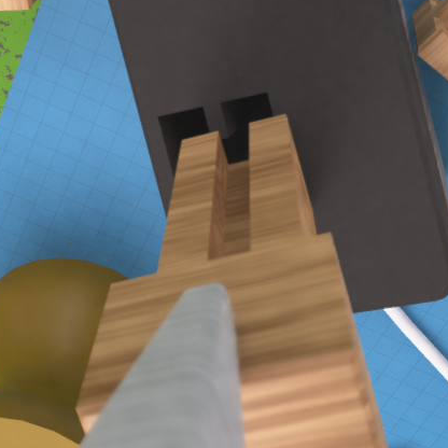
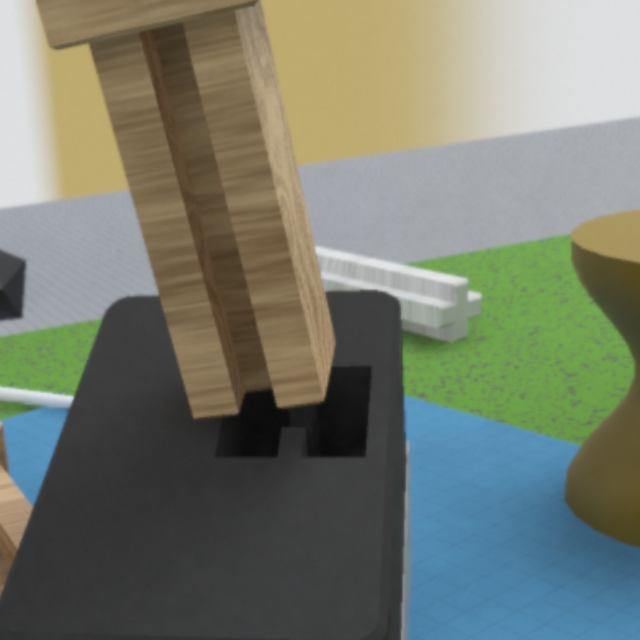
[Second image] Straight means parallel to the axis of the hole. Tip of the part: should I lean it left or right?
Left.

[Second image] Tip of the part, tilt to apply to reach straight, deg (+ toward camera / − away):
-11°

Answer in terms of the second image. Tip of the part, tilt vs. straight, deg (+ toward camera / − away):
11°

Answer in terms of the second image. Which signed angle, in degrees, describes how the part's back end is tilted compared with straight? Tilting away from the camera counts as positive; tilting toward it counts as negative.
+11°

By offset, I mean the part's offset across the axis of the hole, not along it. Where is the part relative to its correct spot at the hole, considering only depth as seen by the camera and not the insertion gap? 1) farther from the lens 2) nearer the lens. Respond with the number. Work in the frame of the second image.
1

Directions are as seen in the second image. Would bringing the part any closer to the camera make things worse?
No

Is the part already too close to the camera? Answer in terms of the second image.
No

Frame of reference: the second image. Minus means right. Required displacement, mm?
-5.3 mm

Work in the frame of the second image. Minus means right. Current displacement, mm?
5.3 mm

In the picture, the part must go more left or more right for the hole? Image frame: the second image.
More right
